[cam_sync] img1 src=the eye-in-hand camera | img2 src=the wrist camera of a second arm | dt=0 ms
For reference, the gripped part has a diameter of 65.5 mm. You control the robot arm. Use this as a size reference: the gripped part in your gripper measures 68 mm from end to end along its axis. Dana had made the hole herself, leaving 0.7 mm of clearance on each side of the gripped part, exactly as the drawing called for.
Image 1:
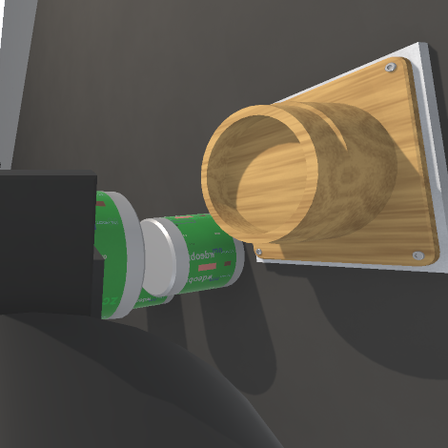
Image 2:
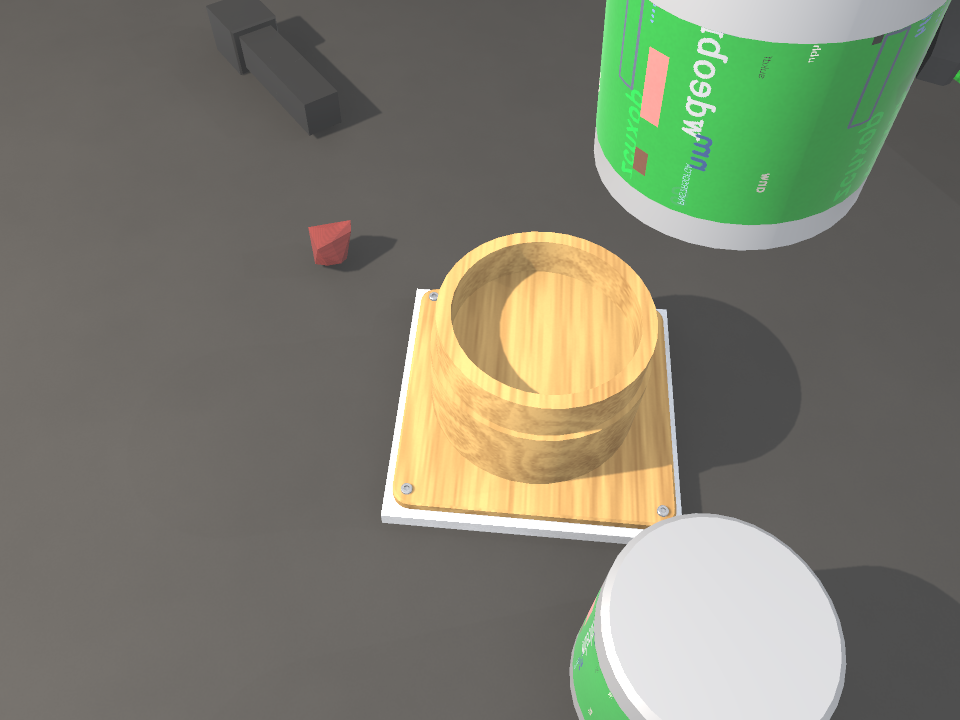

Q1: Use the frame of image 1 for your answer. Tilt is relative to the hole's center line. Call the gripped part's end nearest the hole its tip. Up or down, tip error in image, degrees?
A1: Down 5°
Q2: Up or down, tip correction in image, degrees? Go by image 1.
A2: Up 5°
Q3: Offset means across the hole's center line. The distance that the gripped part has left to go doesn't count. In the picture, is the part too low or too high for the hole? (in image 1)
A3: It's too low in the picture.
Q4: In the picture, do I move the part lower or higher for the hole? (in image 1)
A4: Move it higher in the picture.
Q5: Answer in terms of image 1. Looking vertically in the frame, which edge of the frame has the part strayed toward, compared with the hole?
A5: The bottom edge
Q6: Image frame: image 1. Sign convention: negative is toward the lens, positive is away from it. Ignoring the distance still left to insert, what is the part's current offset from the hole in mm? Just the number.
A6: 10.4
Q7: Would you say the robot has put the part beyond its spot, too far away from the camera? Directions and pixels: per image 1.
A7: Yes
